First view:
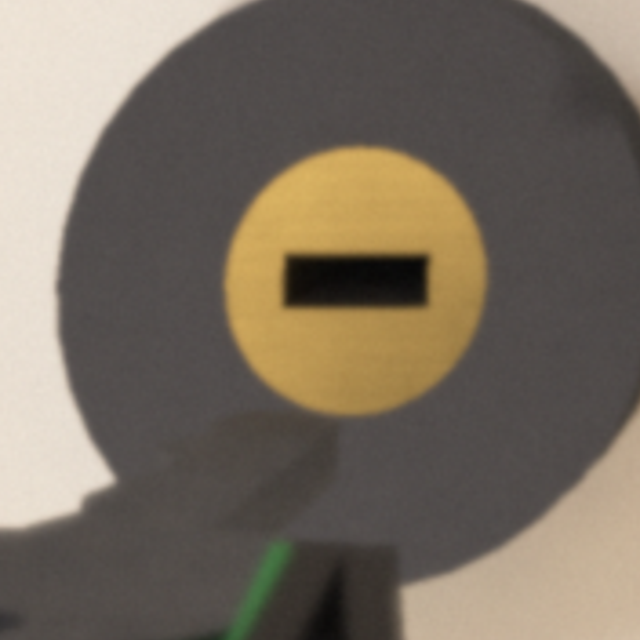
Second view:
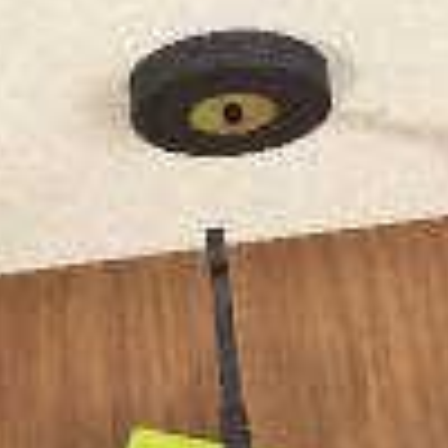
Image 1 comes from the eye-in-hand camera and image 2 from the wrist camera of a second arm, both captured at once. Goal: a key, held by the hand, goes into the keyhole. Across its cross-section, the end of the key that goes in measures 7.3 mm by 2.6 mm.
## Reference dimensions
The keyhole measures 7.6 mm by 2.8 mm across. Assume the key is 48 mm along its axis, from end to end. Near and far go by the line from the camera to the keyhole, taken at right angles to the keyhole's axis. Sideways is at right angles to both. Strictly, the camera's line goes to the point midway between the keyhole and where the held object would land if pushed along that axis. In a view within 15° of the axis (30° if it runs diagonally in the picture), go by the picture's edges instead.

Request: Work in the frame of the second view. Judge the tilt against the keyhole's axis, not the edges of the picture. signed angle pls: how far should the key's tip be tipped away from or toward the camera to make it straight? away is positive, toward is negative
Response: +2.7°
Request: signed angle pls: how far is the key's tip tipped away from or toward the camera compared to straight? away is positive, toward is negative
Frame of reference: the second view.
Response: -2.7°
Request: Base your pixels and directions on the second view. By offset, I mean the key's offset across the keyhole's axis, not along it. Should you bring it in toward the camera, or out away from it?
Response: In toward the camera
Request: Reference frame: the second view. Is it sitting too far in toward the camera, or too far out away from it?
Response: Too far out away from it
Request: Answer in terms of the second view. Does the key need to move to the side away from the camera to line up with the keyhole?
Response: No
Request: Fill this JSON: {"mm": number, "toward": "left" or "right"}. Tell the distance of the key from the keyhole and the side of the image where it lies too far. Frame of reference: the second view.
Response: {"mm": 4.5, "toward": "left"}
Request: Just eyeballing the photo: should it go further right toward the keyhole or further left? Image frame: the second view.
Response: It should go further right.
